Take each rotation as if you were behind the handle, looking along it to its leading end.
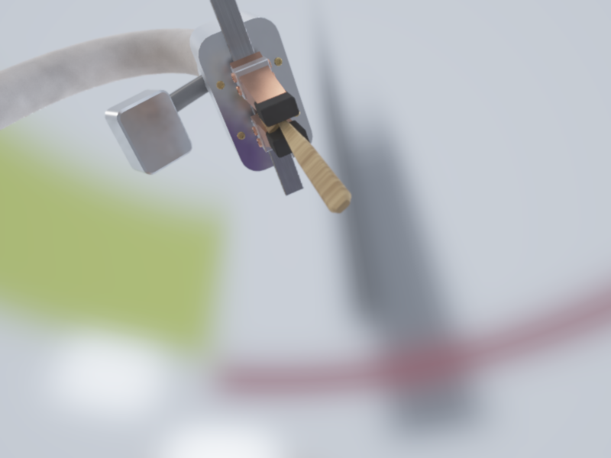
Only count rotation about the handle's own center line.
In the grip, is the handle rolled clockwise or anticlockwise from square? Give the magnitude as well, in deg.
26 degrees clockwise
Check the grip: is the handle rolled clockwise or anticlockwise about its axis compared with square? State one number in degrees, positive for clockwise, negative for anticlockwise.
26
